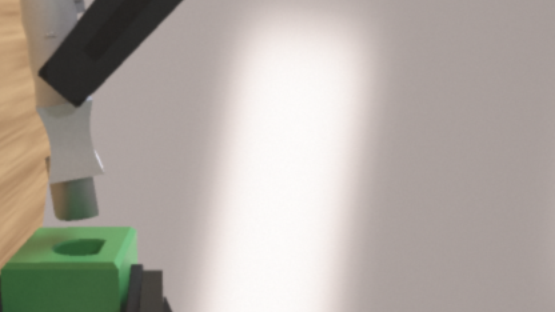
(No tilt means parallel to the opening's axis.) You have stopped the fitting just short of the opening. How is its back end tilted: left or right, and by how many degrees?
Left, 7°
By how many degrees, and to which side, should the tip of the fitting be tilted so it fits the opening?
7° to the left
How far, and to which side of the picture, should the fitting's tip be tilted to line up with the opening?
7° to the left
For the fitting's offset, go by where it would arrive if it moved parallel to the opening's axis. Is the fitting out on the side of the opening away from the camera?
Yes
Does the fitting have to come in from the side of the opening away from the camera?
Yes
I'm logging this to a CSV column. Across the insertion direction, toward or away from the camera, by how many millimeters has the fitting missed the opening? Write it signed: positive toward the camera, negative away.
-10
